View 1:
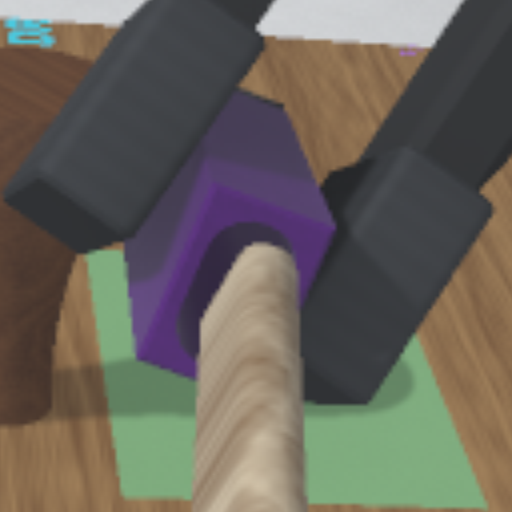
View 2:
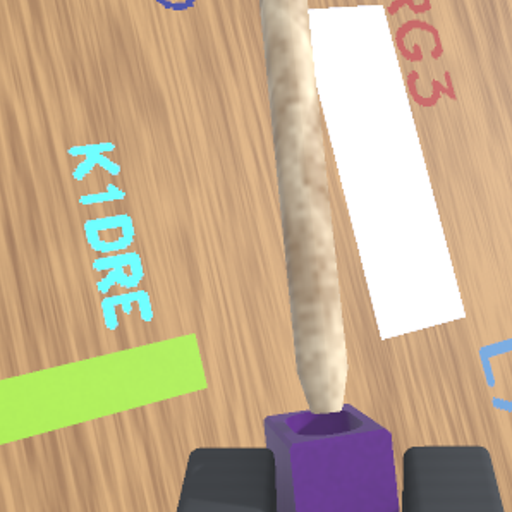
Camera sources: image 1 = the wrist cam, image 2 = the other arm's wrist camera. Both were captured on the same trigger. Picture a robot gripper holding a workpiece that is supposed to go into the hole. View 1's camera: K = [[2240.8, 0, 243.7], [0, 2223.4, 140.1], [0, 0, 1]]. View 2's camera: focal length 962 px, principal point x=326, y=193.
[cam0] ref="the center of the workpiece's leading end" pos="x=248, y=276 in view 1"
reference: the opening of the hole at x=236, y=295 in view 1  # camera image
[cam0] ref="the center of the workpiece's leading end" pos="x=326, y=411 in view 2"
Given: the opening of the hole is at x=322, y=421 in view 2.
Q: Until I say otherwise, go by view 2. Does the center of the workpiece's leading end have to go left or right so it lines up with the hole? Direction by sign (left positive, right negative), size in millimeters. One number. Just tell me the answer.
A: 0.4
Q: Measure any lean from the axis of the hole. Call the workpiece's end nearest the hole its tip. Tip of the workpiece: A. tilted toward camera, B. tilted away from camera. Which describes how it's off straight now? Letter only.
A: A
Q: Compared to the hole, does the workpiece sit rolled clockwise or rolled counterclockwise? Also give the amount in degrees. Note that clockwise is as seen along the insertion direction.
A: Clockwise, 5.1°
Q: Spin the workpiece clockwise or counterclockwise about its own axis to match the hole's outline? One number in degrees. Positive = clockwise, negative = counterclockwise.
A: -5.1
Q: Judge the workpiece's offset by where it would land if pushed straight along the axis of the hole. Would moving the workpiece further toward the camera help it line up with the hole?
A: No
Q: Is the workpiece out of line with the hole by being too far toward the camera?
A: Yes
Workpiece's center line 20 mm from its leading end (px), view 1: x=248, y=411
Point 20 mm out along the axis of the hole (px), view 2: x=301, y=223
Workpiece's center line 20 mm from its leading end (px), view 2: x=305, y=211
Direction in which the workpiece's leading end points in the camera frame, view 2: [0.11, 0.98, -0.17]
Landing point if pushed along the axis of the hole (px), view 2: x=327, y=425
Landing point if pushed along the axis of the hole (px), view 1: x=246, y=270
